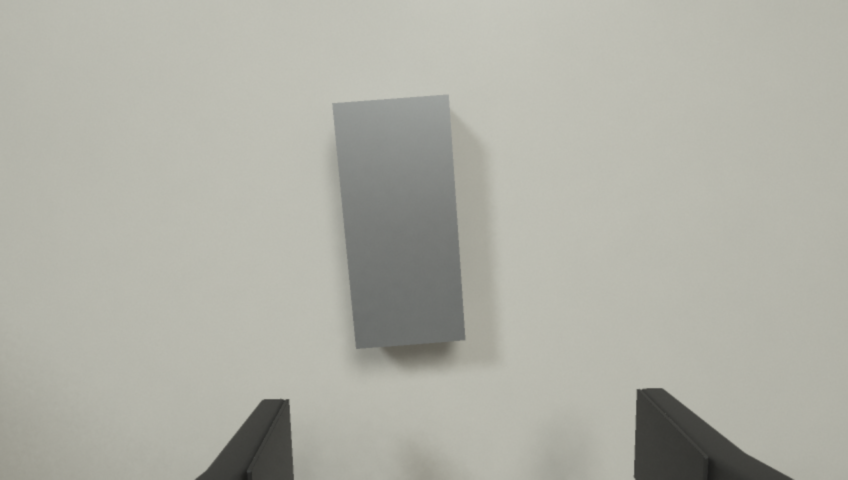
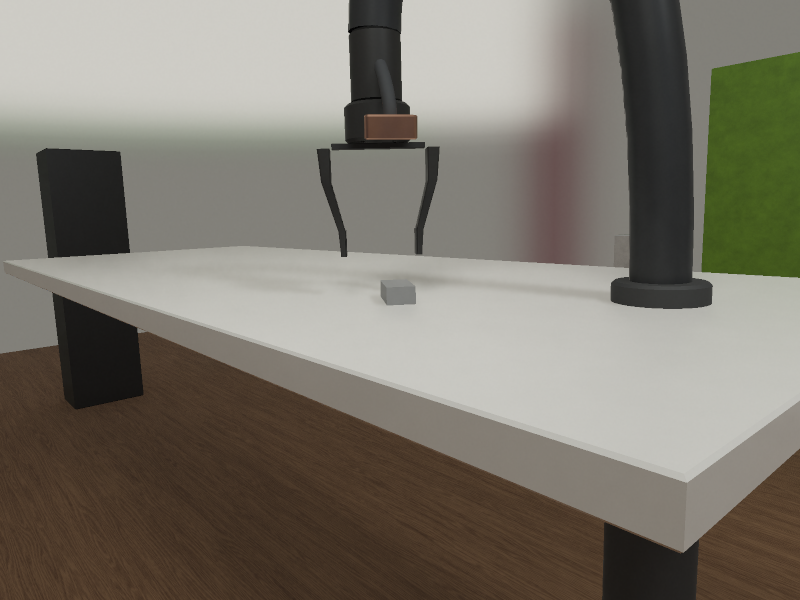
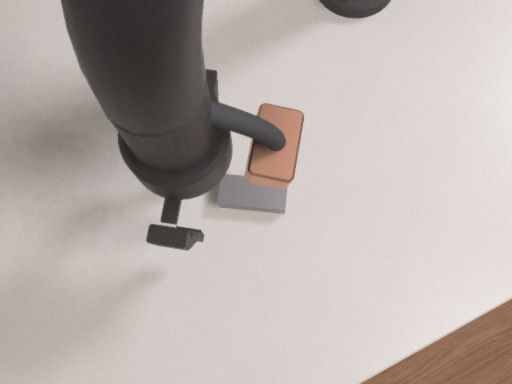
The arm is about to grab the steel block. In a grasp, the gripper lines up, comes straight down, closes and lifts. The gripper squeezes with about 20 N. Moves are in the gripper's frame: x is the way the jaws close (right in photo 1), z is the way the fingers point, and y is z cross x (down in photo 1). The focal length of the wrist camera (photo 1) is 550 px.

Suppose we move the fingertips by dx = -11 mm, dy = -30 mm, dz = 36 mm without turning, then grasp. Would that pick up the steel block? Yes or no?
Yes
